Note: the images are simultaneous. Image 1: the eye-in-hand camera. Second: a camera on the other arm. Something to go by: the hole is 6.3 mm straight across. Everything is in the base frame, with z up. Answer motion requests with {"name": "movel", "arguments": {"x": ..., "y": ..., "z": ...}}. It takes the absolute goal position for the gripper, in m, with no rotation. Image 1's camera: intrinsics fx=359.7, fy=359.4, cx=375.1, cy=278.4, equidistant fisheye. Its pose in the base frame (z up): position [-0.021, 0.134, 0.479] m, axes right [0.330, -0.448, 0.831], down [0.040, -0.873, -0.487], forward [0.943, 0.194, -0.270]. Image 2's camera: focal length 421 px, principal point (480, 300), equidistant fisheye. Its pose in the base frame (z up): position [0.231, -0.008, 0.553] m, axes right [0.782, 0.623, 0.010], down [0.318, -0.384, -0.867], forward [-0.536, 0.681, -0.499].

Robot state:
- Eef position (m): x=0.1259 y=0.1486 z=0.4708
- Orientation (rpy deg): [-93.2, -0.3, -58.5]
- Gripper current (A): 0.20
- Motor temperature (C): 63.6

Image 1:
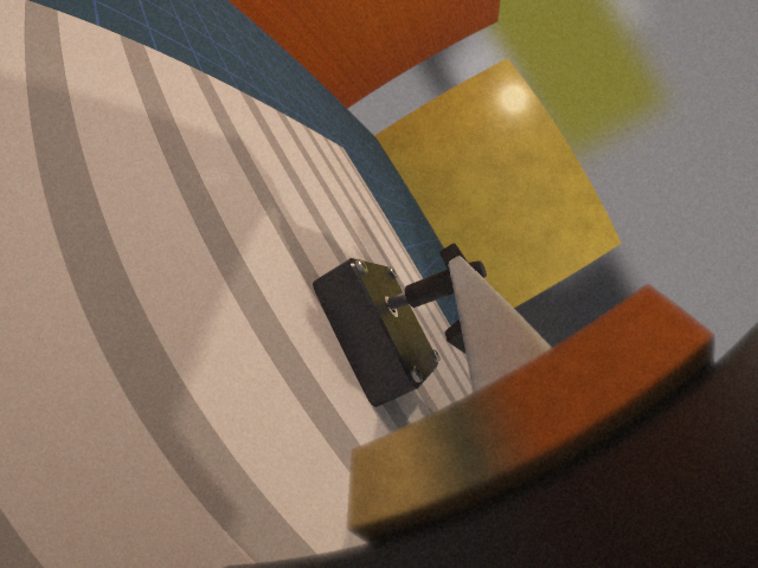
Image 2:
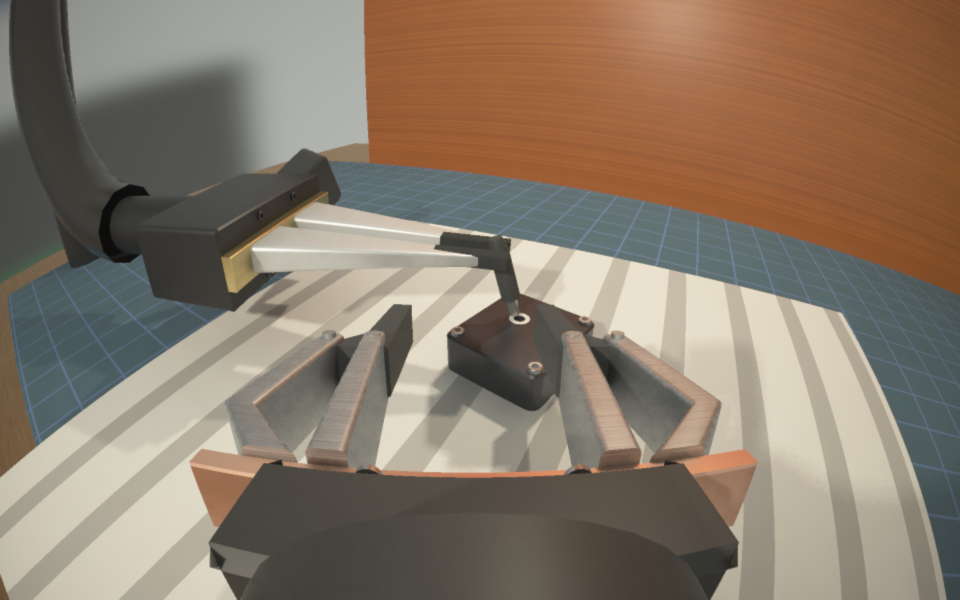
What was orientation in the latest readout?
[-93.2, -0.3, -58.5]
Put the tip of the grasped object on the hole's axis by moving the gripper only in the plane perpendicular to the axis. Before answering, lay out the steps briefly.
Now at x=0.1259 y=0.1486 z=0.4708
Move by x=0.0033 y=-0.0009 z=0.0000
x: 0.1259 + 0.0033 = 0.1292
y: 0.1486 - 0.0009 = 0.1477
z: 0.4708 + 0.0000 = 0.4708
Answer: {"name": "movel", "arguments": {"x": 0.1292, "y": 0.1477, "z": 0.4708}}
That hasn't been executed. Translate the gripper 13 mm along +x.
{"name": "movel", "arguments": {"x": 0.1389, "y": 0.1486, "z": 0.4708}}
